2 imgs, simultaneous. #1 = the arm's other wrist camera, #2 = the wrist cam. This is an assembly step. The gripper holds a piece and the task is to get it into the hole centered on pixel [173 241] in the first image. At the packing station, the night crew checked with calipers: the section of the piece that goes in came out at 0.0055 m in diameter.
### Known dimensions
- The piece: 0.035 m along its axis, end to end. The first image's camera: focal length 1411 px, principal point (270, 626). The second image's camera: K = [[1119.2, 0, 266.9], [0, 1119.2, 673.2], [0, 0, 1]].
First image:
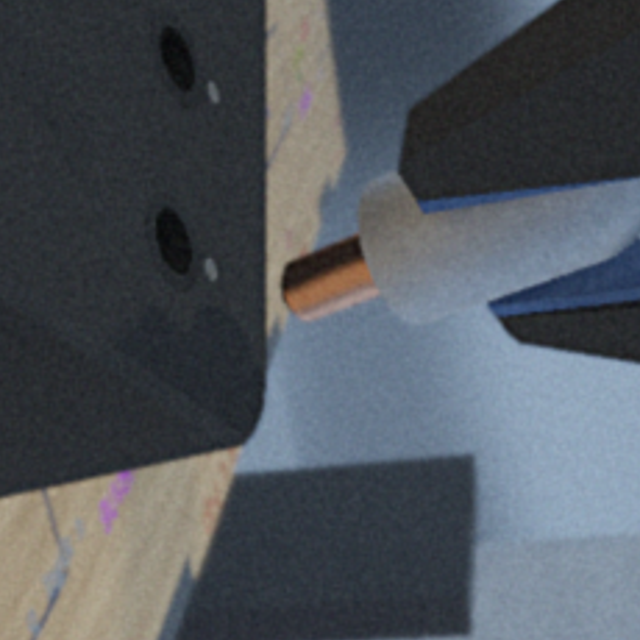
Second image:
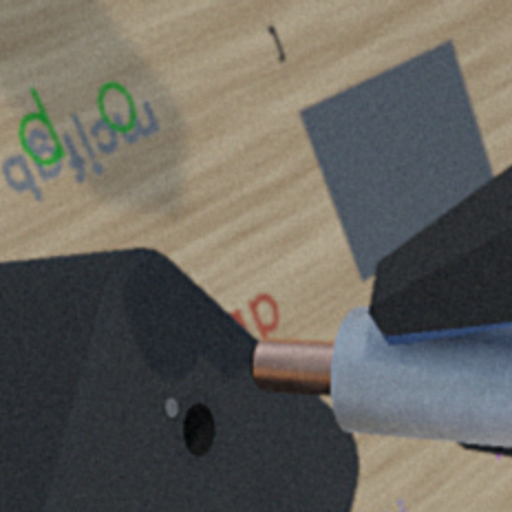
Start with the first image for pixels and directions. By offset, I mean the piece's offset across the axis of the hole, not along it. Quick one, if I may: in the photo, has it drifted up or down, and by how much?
Down, 7 mm
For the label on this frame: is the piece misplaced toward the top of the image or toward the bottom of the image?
Bottom
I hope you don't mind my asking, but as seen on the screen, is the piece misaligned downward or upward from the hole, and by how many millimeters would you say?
Downward, 7 mm
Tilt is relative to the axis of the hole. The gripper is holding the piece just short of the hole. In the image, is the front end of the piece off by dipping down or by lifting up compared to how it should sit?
down
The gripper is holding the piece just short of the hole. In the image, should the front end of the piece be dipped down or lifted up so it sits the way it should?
up
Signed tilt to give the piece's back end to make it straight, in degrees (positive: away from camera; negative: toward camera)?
+6.9°
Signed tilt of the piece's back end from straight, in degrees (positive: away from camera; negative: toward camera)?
-6.9°
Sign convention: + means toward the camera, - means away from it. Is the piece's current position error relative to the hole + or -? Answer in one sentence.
The error is -.
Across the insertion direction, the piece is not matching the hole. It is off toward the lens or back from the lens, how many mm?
Back from the lens, 1 mm.
